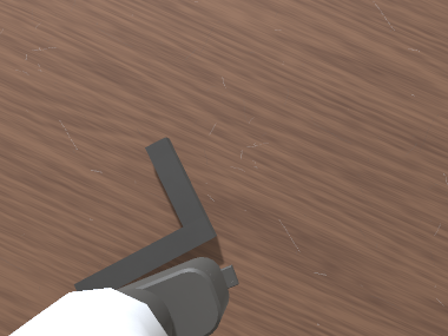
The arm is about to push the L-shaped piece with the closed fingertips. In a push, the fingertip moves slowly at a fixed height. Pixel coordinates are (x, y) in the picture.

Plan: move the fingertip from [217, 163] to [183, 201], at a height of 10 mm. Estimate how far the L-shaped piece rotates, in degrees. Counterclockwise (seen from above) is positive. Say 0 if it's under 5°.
0
